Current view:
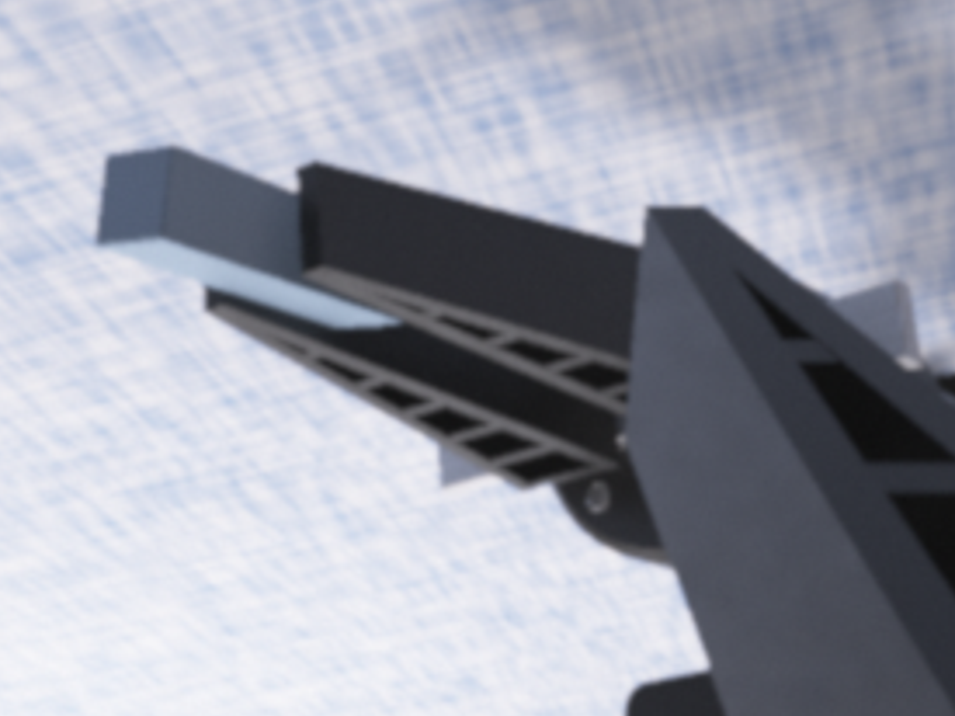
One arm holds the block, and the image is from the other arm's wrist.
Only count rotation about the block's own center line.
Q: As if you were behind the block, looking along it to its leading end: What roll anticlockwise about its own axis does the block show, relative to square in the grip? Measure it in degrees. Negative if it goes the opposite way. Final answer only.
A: 13

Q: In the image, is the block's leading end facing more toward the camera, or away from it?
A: toward
